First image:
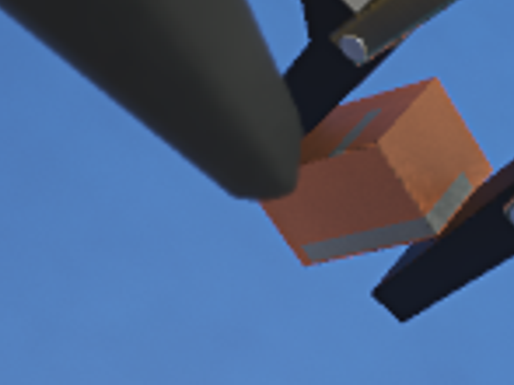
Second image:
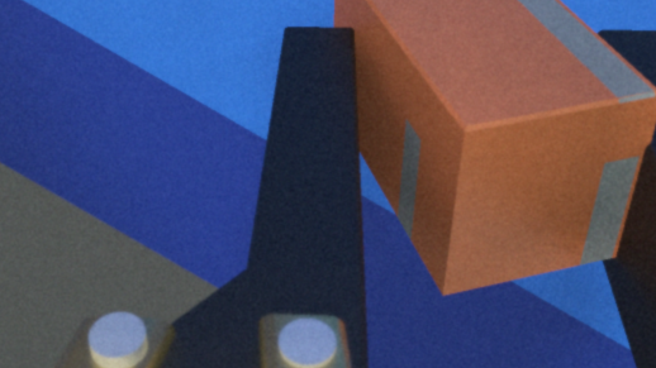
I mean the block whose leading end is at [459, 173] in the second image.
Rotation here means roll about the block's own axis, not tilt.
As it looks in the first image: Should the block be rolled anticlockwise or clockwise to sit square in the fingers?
anticlockwise
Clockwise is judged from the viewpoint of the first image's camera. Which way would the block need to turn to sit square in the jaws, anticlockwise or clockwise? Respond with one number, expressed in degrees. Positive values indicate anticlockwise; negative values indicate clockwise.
19
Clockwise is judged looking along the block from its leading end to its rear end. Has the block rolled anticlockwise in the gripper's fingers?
no
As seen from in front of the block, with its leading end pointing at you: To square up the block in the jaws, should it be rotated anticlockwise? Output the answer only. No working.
yes
